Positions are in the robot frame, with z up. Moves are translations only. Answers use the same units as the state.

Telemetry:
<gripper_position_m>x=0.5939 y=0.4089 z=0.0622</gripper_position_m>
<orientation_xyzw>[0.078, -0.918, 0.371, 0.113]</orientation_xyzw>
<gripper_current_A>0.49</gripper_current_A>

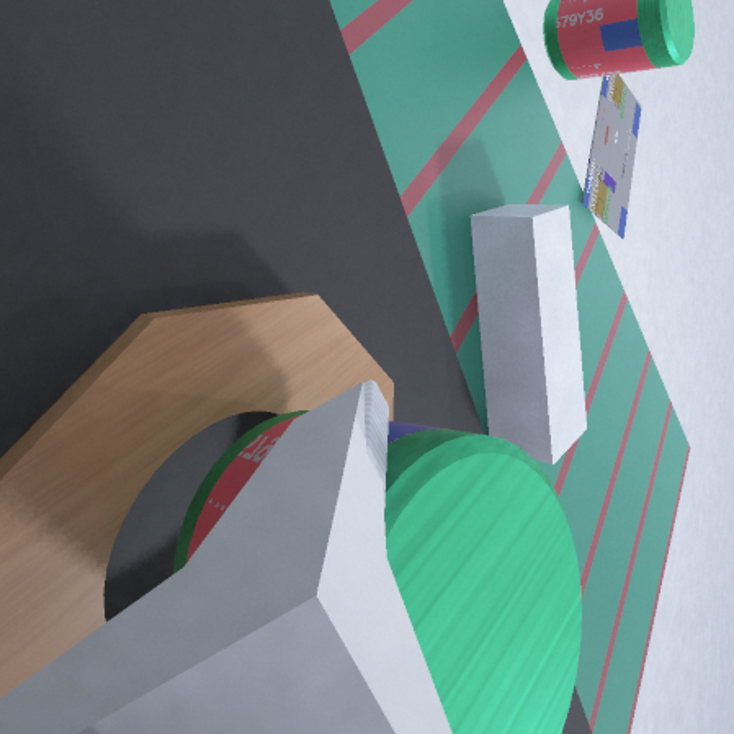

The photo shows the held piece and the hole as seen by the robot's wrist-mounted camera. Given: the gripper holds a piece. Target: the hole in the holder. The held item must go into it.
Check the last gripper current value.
0.49 A
